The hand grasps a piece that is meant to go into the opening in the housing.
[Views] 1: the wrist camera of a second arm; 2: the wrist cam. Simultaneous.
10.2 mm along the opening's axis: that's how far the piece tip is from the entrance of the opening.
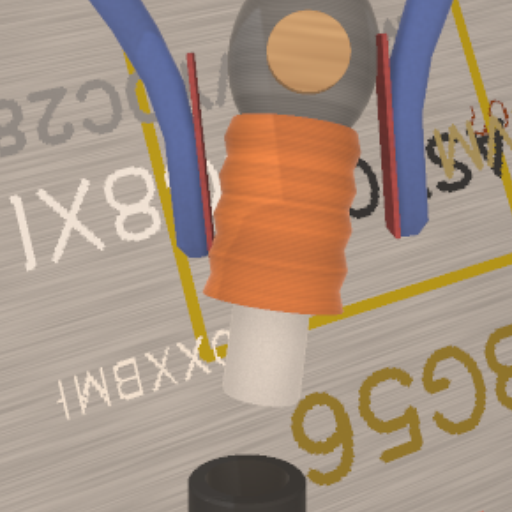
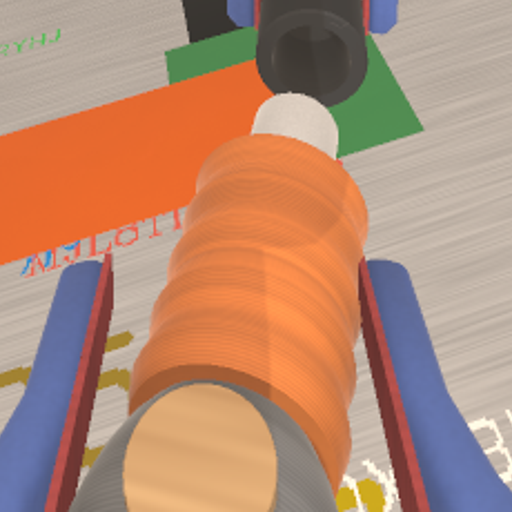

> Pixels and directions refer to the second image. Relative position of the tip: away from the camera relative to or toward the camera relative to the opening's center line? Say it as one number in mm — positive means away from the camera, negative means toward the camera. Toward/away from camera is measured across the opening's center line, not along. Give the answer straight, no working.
3.0
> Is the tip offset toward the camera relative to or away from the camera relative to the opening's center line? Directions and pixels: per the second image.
Away
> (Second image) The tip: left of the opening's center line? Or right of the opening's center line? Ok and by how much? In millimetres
Left, 2.0 mm
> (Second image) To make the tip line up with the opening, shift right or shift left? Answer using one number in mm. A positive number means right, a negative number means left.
2.0
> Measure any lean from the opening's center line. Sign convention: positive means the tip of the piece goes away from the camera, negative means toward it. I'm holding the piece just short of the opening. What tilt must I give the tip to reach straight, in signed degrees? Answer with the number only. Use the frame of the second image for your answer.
2
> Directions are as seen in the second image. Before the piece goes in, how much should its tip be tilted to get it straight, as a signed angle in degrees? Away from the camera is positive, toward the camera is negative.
+2°
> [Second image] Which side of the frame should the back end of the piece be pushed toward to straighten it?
Right
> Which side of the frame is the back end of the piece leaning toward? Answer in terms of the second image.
Left
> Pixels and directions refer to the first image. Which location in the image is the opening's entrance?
(247, 477)
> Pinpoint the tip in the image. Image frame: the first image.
(260, 394)
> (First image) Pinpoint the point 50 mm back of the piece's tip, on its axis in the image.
(302, 62)
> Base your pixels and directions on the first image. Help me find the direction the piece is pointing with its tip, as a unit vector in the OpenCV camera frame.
[-0.13, 0.98, -0.12]
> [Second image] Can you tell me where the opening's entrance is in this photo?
(311, 61)
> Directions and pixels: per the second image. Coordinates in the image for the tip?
(296, 127)
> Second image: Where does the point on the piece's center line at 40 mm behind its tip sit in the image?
(229, 453)
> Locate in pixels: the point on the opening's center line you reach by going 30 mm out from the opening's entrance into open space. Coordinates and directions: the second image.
(311, 231)
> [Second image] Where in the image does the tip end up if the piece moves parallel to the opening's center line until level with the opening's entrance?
(297, 78)
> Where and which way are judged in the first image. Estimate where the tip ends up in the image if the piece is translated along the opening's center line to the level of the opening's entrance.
(260, 467)
